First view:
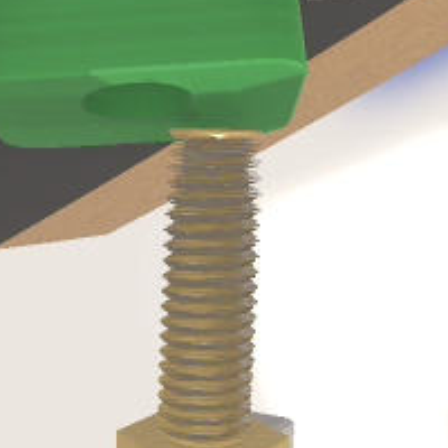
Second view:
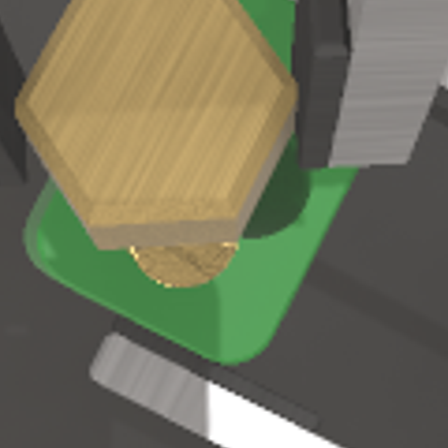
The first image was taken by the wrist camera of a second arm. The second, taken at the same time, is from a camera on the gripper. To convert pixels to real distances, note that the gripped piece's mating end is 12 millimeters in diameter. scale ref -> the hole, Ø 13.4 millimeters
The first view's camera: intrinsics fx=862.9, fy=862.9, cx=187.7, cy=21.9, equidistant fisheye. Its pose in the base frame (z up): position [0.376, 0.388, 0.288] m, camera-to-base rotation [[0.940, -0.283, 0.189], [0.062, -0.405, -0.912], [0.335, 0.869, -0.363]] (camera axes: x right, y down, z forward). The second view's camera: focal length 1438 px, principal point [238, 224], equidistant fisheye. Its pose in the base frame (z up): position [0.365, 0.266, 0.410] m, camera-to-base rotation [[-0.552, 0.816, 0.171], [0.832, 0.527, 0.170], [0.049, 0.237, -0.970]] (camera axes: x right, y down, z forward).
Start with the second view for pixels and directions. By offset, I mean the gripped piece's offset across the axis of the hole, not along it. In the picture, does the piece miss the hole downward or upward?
It misses downward in the picture.

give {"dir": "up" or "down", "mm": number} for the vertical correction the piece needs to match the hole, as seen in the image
{"dir": "up", "mm": 6}

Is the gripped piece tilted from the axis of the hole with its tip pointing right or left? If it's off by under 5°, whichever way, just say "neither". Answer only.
right

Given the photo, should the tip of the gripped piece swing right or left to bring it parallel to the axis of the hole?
left

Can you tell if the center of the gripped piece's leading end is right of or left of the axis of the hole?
left

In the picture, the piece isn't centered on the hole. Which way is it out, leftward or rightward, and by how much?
Leftward, 8 mm

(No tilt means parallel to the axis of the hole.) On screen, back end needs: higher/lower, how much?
Lower, 13°

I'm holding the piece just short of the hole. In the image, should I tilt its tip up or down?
Up

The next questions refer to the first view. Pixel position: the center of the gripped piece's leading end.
[216, 129]

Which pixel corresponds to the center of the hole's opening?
[137, 101]

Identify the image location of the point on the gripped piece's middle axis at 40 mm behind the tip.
[202, 443]

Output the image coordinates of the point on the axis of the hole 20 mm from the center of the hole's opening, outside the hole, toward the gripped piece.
[146, 270]

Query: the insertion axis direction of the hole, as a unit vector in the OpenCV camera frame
[-0.07, -0.91, 0.40]

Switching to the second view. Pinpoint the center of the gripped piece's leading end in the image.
[182, 234]

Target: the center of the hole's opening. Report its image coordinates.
[252, 177]

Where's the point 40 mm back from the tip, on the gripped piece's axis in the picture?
[161, 126]

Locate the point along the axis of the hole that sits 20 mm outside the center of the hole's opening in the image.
[296, 171]

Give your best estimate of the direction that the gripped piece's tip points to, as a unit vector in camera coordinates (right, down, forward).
[0.00, 0.22, 0.98]

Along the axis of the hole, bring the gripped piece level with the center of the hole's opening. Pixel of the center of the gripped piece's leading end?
[178, 234]

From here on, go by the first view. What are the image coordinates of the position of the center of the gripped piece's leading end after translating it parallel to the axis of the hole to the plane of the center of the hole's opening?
[214, 107]

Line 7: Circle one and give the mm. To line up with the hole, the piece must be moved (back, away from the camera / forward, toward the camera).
Forward, toward the camera, 4 mm

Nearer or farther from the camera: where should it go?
nearer
